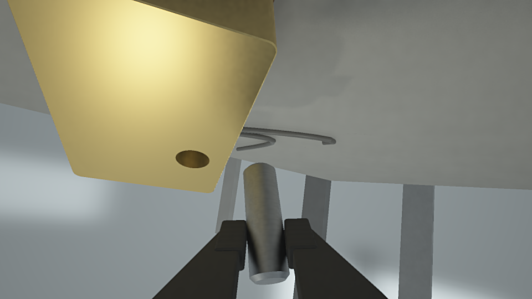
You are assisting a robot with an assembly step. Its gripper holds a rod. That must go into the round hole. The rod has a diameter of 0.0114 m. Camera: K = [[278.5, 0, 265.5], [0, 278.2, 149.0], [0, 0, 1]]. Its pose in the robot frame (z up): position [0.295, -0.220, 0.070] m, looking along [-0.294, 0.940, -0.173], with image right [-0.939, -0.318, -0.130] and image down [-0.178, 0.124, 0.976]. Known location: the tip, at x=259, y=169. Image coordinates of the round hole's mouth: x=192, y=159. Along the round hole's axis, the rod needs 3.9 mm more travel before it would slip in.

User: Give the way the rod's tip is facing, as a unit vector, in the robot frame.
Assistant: [0.07, 0.47, -0.88]
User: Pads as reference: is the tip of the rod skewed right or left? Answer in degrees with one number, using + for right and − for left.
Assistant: -4.2
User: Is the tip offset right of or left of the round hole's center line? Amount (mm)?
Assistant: right, 23.4 mm
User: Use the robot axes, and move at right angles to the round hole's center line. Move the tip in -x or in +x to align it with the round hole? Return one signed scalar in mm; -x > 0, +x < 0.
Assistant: -22.5
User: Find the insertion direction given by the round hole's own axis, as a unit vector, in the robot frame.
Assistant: [0.00, 0.45, -0.89]
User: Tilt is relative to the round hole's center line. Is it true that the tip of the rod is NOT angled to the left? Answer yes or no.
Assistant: no
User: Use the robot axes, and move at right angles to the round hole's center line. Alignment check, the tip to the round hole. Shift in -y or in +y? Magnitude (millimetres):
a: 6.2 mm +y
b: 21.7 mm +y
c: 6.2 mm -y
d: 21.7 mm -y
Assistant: a
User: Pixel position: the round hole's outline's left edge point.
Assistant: x=175, y=158
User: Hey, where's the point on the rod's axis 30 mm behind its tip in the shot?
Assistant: x=267, y=257
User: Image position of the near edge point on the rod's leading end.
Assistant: x=260, y=162
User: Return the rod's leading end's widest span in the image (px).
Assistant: 25 px
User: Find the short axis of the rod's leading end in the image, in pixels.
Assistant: 13 px
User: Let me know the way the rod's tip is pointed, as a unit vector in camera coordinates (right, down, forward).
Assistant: [-0.10, -0.81, 0.58]
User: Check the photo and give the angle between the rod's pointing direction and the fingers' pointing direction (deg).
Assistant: 40.4 degrees
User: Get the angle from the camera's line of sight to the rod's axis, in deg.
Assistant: 58.7 degrees
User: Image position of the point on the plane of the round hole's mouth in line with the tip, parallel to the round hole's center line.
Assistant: x=258, y=160
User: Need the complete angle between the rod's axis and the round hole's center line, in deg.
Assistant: 4.2 degrees
